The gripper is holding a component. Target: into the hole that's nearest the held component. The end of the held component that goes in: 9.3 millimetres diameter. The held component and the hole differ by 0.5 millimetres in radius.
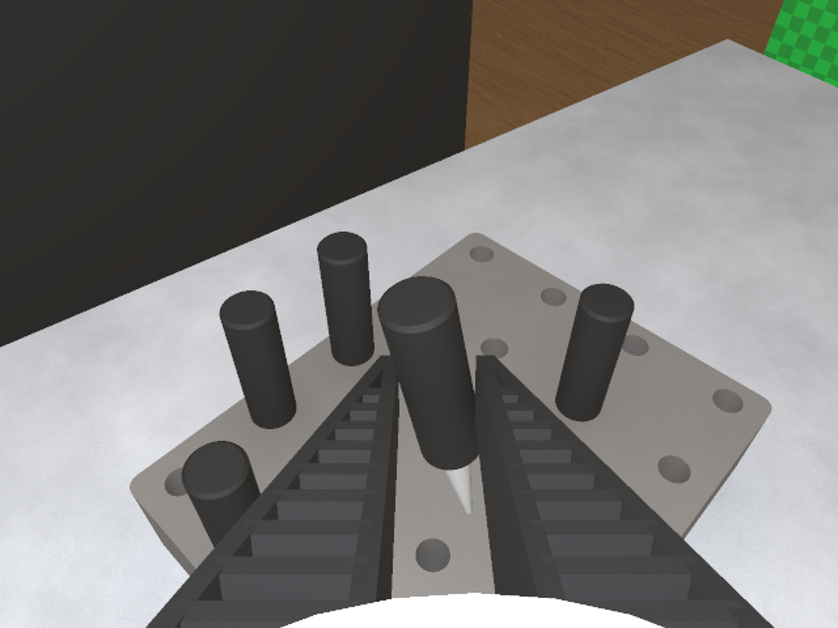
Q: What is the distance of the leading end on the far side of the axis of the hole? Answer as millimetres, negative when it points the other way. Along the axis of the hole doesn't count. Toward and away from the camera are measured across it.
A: 8.1
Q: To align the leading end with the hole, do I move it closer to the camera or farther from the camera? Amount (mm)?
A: Closer, 8.1 mm
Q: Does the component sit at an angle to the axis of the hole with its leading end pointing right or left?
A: Right
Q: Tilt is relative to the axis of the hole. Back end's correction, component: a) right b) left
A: a
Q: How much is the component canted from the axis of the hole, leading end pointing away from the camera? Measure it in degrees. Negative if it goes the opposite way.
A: 0
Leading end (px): [468, 510]
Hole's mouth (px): [432, 554]
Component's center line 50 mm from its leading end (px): [442, 408]
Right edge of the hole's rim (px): [450, 556]
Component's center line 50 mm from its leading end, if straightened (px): [479, 410]
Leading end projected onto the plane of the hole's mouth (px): [466, 532]
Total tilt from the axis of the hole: 10 degrees
